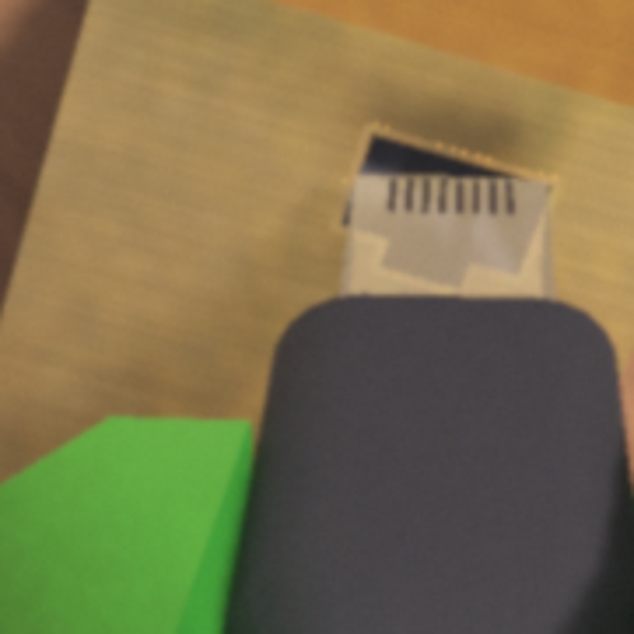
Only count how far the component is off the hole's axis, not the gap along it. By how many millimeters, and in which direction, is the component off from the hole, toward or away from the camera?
2.2 mm toward the camera
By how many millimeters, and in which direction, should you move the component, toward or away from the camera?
2.2 mm away from the camera
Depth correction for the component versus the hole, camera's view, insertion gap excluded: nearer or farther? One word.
farther
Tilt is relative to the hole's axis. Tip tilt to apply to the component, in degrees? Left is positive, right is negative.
-3°
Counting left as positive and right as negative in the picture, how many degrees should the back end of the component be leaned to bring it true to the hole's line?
3°
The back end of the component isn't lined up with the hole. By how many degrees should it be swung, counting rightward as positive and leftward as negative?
-3°
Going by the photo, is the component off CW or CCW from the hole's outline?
It's off 15° CCW.
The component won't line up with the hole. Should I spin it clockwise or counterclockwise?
Spin it 15° clockwise.
